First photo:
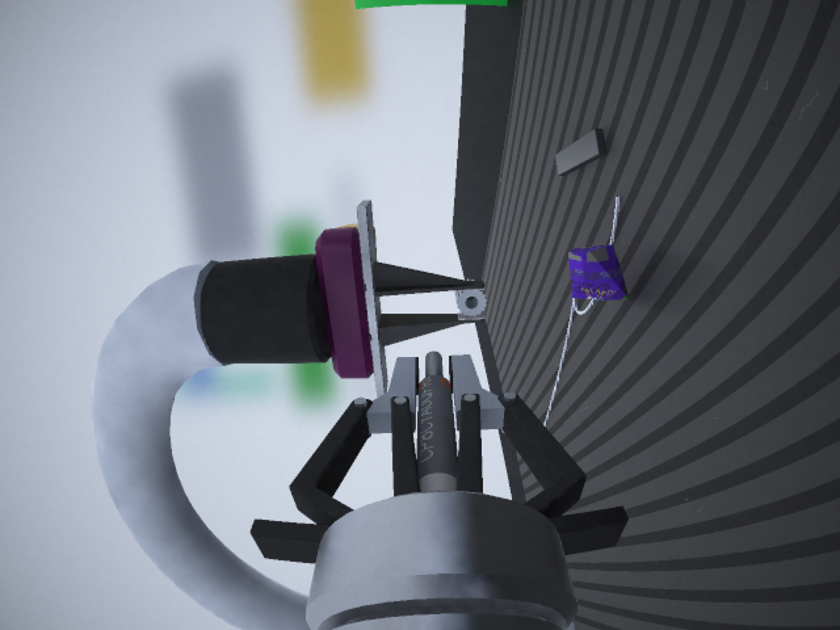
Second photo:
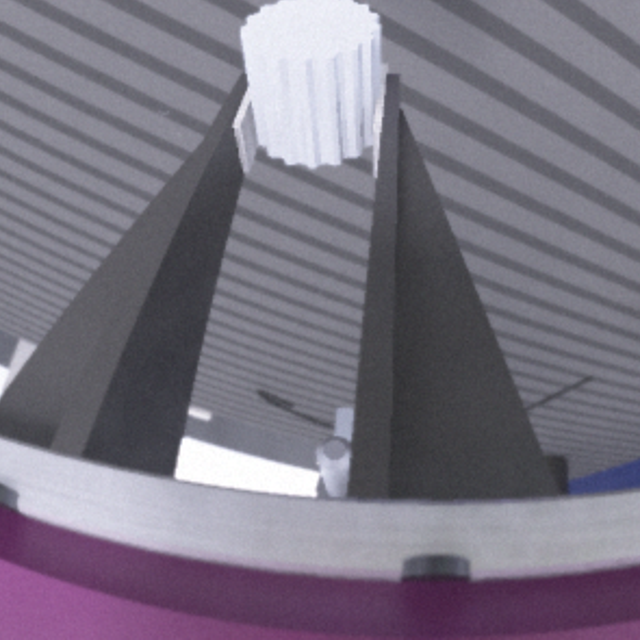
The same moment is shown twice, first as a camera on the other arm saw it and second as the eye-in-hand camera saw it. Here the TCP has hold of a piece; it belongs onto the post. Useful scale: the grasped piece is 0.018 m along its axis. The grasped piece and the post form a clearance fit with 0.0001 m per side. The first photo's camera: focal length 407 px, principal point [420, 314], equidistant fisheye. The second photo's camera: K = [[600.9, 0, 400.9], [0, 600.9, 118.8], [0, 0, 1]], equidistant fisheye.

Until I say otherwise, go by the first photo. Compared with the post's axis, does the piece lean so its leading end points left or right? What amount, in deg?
0 deg
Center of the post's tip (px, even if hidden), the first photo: [433, 356]
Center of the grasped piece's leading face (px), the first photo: [471, 302]
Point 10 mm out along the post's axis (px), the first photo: [433, 346]
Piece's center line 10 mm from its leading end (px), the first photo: [470, 296]
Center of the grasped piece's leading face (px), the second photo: [318, 125]
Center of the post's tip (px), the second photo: [334, 450]
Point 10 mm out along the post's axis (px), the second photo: [330, 432]
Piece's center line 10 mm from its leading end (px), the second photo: [313, 71]
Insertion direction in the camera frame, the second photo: [-0.01, 0.80, 0.60]
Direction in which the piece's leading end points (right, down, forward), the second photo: [-0.01, 0.80, 0.60]
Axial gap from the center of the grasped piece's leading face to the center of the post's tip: 66 mm
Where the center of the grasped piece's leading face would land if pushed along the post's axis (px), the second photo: [342, 349]
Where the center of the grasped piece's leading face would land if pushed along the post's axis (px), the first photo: [485, 354]
